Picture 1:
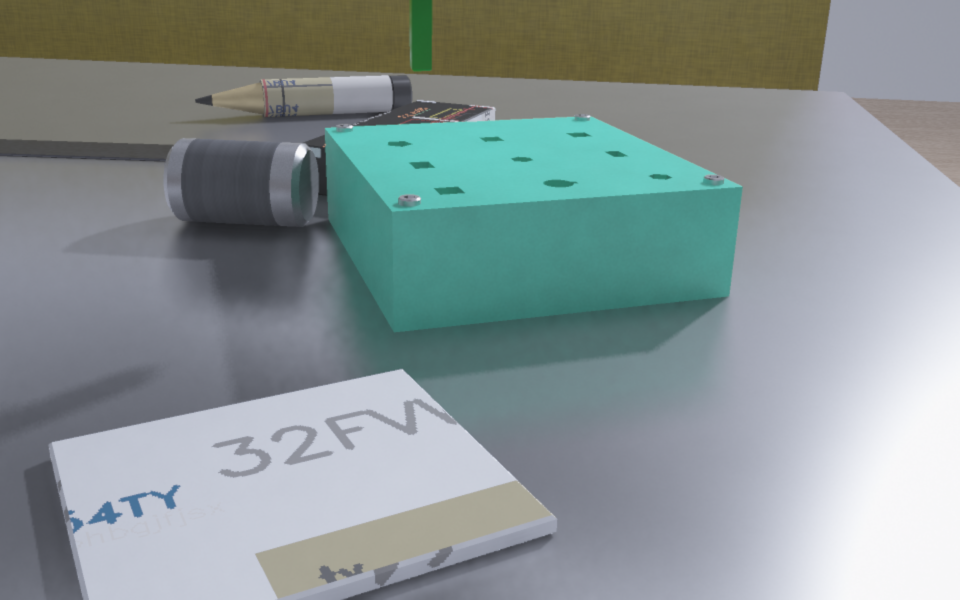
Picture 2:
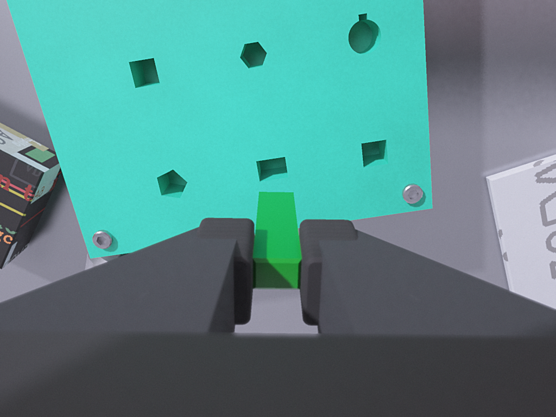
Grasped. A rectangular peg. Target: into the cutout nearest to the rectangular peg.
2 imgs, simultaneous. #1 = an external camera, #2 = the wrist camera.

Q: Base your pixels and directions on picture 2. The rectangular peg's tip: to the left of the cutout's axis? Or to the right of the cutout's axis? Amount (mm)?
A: Right, 1 mm
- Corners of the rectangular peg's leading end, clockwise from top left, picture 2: [261, 193], [290, 193], [290, 212], [261, 211]
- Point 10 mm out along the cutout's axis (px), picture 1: [421, 129]
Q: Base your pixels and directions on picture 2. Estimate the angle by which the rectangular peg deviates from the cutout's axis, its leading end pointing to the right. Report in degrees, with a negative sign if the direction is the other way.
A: 0
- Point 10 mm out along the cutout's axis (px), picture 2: [272, 180]
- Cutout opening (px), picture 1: [421, 165]
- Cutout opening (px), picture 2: [272, 169]
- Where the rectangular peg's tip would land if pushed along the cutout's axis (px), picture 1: [421, 165]
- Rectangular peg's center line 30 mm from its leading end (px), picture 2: [276, 266]
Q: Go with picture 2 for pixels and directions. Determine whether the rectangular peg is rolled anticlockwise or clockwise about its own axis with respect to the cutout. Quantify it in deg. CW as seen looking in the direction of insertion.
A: Clockwise, 10°
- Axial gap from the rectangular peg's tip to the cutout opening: 26 mm
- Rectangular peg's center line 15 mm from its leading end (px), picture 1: [420, 11]
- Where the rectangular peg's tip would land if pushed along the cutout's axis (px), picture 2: [275, 170]
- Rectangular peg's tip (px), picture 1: [420, 69]
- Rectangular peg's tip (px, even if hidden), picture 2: [276, 202]
